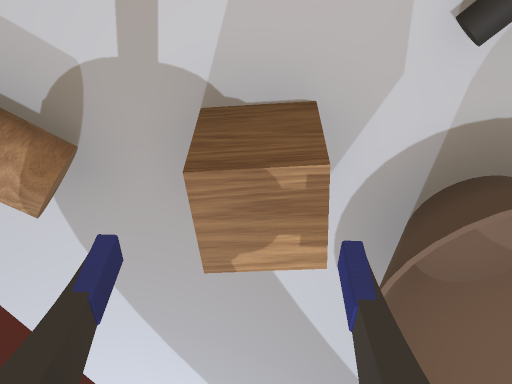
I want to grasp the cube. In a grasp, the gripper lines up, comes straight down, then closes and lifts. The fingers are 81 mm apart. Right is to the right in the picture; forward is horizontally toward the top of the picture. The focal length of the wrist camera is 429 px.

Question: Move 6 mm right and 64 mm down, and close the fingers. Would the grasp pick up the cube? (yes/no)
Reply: yes

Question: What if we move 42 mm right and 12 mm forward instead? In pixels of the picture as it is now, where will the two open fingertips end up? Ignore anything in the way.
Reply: [233, 225] and [462, 231]

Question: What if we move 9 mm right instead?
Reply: [144, 248] and [363, 253]

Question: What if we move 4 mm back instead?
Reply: [123, 255] and [338, 261]

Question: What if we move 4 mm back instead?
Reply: [123, 255] and [338, 261]

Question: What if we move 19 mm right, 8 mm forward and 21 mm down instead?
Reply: [180, 198] and [383, 203]

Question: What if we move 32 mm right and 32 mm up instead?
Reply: [196, 322] and [458, 329]

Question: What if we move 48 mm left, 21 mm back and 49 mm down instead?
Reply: [59, 207] and [223, 211]

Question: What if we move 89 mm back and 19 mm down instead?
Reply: [162, 344] and [314, 348]
